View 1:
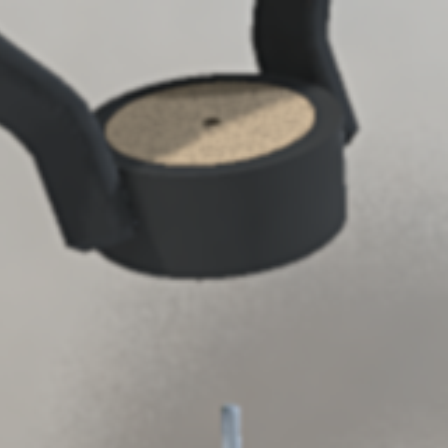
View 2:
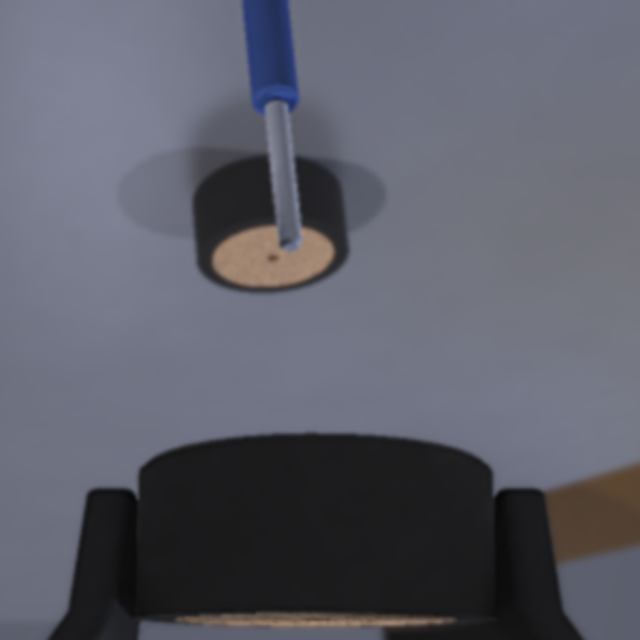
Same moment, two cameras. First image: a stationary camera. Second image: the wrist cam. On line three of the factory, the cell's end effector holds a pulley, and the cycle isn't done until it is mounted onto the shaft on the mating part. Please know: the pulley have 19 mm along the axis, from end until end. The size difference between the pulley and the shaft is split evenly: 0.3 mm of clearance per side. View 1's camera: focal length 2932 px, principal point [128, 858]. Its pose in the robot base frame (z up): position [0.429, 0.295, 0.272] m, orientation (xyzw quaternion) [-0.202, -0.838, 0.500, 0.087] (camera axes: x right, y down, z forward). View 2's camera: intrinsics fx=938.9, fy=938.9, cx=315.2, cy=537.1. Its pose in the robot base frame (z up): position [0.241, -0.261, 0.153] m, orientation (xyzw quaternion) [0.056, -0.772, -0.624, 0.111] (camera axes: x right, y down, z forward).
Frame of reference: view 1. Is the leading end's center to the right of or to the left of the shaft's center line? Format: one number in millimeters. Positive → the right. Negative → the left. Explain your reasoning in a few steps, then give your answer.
Leading end at [218, 226], shaft at [229, 406]
Gap along the axis ≈ 32.3 mm
Pushed straight on, it lands at [225, 404]
Its miss has a component of 4.0 px to the left
Scale that way ≈ 5.64 px/mm
Offset = 4.0 / 5.64 = 0.7 mm
Answer: -0.7
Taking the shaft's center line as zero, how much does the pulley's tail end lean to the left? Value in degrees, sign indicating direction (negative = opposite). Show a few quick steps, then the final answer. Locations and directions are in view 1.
Leading end at [218, 226]
10 mm back along its center line: [213, 171]
If it were straight, that would be at [215, 169]
The difference has a component of 2.1 px to the left
At about 5.87 px/mm, that's 2.1 / 5.87 = 0.4 mm
Its tail end leans asin(0.4 / 10) = 2° that way, so its leading end points to the right
Answer: 2
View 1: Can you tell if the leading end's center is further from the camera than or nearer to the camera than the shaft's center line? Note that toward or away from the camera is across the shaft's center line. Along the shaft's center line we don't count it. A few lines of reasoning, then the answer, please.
View 1: leading end at [218, 226], shaft at [229, 406]
View 2: leading end at [315, 473], shaft at [291, 247]
Let g be the gap along the axis, d the offset away from view 1's camera, and s the offset to the right in view 1
s ≈ -0.7 mm
In view 1 it looks 30.6 mm out along the axis: 0.94 g + 0.35 d = 30.6
In view 2 it looks 27.7 mm out along the axis: 0.88 g - 0.36 d + 0.31 s = 27.7
Solving: g = 32.2 mm, d = 1.1 mm
Answer: further
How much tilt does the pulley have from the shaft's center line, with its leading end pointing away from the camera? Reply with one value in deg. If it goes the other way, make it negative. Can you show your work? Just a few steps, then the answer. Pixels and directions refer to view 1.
Leading end at [218, 226]
10 mm back along its center line: [213, 171]
If it were straight, that would be at [215, 169]
The difference has a component of 1.9 px nearer to the camera
At about 1.65 px/mm, that's 1.9 / 1.65 = 1.2 mm
Its tail end leans asin(1.2 / 10) = 7° that way, so its leading end points further from the camera
Answer: 7
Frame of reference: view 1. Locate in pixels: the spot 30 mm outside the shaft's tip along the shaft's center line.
[222, 241]
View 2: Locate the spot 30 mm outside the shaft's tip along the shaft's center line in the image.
[313, 459]
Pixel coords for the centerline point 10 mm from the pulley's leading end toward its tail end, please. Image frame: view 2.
[315, 550]
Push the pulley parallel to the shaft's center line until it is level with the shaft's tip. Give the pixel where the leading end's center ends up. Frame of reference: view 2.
[291, 243]
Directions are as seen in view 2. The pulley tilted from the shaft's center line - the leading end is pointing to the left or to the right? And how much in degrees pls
6° right
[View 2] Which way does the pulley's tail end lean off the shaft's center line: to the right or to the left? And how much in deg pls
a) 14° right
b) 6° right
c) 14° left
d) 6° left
d
